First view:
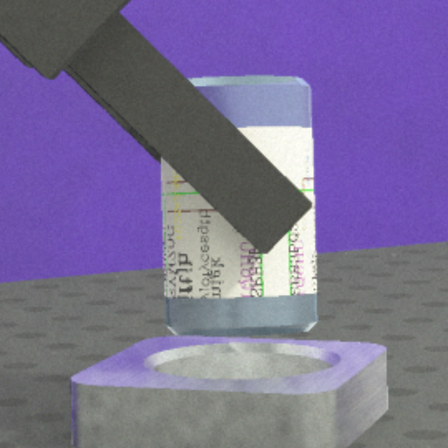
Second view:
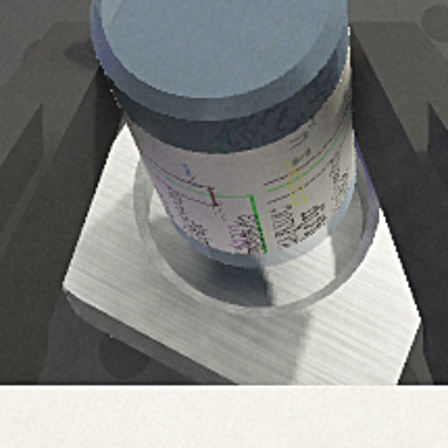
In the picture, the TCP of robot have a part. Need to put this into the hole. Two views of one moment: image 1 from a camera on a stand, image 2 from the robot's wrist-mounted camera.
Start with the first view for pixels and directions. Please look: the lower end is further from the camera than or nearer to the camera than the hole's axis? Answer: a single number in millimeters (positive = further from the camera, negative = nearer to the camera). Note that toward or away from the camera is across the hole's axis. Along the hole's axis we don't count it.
0.0

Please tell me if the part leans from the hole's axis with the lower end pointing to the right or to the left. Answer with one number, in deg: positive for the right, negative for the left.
1

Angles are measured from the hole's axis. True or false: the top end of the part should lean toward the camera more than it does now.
True

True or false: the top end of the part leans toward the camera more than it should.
False
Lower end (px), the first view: [241, 332]
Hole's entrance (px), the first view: [242, 360]
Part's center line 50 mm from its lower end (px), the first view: [235, 110]
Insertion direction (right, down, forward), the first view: [0.01, 1.00, 0.10]
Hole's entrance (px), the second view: [257, 188]
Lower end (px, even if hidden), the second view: [257, 173]
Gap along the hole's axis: 6.4 mm
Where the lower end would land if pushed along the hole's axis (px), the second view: [257, 188]
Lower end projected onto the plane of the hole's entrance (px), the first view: [242, 360]

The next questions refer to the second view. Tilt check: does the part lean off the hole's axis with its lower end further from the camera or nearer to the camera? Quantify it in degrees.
0°
